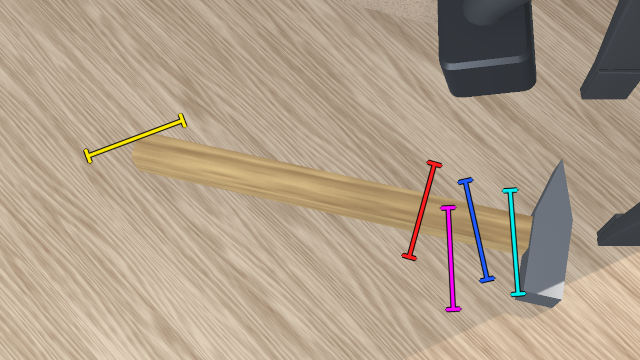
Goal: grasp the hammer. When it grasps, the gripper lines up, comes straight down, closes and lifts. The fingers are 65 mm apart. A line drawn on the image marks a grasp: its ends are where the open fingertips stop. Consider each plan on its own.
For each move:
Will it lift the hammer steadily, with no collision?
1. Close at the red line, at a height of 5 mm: Yes
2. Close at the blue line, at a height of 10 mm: Yes
